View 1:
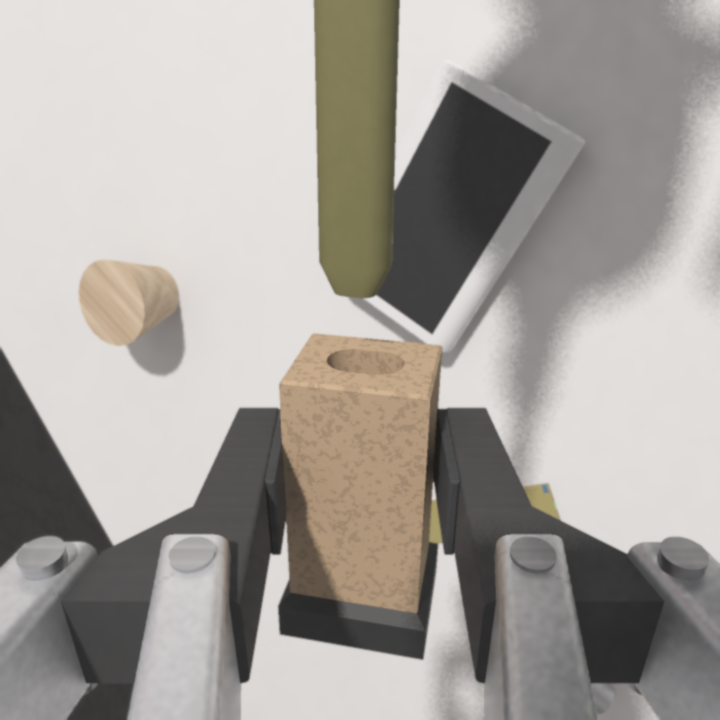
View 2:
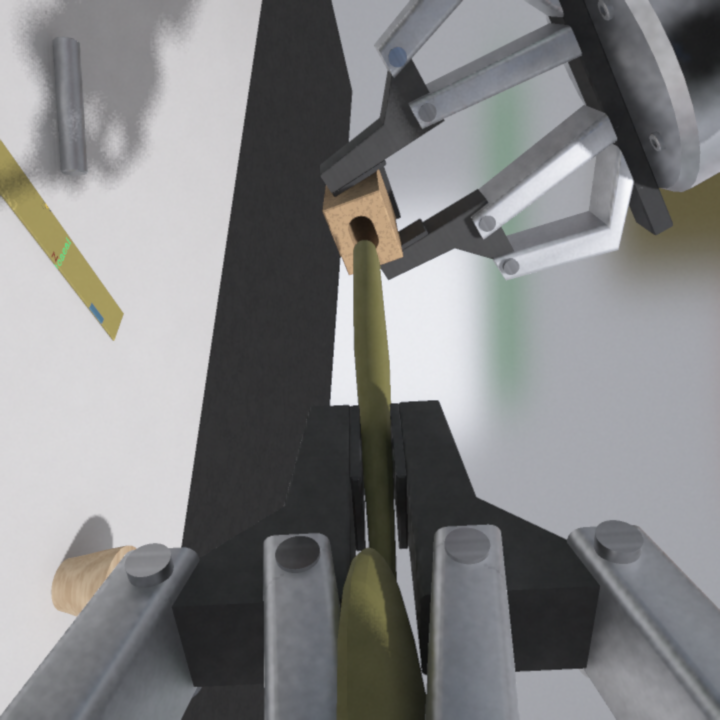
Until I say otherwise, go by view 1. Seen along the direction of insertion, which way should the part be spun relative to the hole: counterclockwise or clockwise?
It should be spun counterclockwise.
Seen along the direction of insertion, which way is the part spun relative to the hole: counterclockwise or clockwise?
It's spun clockwise.
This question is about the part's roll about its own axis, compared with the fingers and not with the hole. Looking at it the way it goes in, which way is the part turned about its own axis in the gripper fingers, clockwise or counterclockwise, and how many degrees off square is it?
13° counterclockwise
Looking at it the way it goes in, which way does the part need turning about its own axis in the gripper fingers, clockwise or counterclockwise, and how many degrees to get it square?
13° clockwise
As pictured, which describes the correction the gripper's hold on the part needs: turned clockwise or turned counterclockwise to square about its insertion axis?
It needs to be turned clockwise.
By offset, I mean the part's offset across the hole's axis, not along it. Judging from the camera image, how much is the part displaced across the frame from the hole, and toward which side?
1.4 mm toward the left
